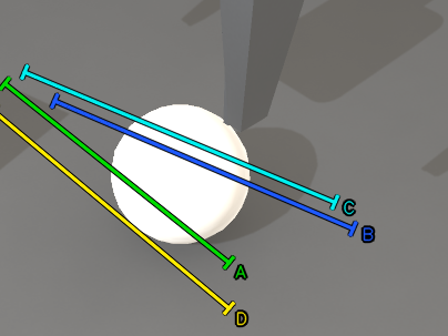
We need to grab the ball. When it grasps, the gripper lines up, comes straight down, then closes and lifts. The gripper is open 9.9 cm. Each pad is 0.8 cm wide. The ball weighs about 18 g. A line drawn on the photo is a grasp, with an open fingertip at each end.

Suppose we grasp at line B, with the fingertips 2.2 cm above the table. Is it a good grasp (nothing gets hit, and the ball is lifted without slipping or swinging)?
Yes
